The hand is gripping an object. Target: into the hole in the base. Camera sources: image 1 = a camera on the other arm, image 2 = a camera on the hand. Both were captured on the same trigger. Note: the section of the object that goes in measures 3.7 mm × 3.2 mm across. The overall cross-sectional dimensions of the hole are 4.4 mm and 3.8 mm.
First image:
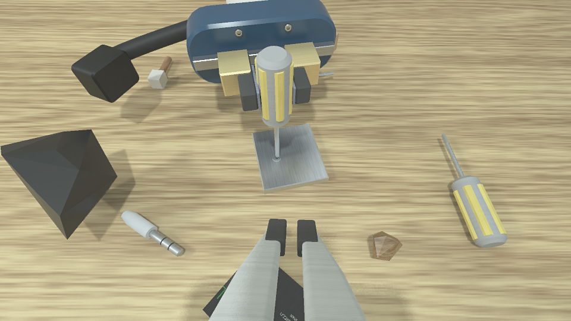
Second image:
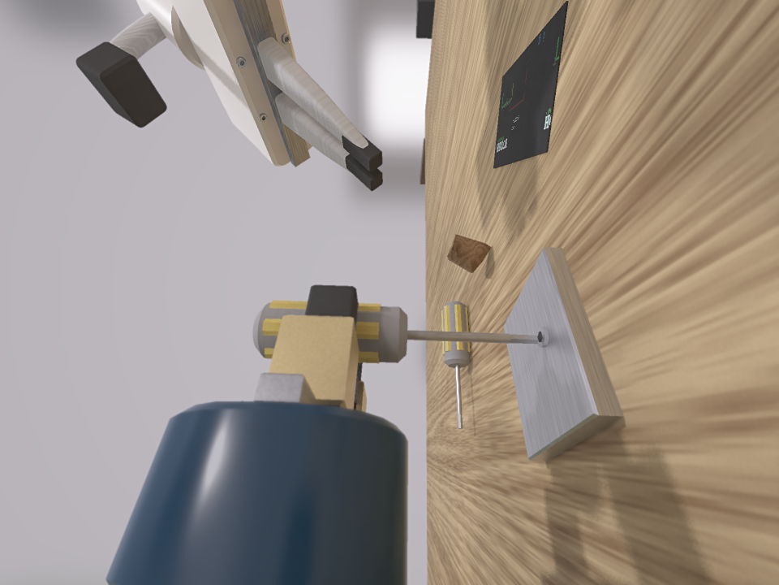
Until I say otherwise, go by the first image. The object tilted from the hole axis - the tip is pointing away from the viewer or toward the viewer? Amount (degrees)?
0 degrees
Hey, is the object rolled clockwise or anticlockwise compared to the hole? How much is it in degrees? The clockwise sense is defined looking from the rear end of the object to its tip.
Unclear from this view: somewhere between 24 degrees clockwise and 22 degrees anticlockwise. A closer look or another angle would help.
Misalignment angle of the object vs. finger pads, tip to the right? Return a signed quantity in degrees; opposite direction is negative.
0
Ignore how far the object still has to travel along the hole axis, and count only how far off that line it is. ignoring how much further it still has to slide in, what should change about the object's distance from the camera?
make it closer
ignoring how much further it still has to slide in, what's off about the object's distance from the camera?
it's too far
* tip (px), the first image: (277, 155)
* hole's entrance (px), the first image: (276, 157)
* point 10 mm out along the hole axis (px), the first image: (276, 150)
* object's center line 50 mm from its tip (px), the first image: (276, 117)
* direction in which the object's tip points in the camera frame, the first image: [-0.01, 0.54, 0.84]
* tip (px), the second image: (536, 339)
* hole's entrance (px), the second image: (540, 336)
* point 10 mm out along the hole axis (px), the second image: (512, 335)
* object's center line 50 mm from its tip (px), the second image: (401, 334)
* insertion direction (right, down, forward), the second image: [1.00, 0.03, -0.02]
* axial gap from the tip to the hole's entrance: 1.1 mm
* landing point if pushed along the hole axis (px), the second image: (539, 339)
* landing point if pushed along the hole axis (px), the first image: (277, 156)
